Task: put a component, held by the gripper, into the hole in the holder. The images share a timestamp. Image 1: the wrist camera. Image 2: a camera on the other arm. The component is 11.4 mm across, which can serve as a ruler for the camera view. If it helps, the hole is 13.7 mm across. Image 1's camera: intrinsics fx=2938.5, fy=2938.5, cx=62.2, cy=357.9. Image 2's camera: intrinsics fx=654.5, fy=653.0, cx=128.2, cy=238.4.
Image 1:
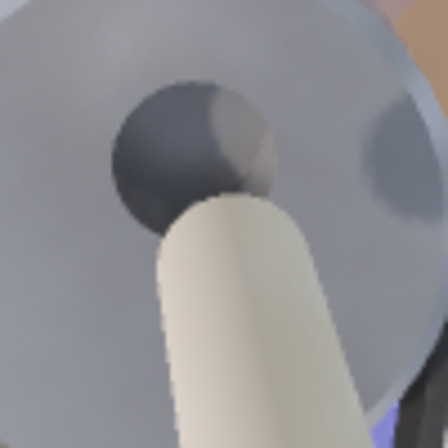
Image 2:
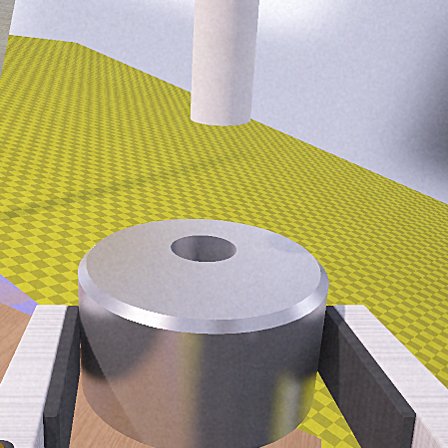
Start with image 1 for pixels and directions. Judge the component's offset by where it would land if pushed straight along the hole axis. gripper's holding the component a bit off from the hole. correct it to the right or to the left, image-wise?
to the left
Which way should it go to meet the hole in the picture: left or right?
Left
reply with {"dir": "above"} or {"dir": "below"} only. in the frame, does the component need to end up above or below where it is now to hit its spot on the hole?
{"dir": "above"}
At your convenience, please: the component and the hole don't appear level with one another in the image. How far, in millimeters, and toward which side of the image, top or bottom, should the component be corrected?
Toward the top, 1.6 mm
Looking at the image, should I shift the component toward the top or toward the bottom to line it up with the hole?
Shift it toward the top of the image.
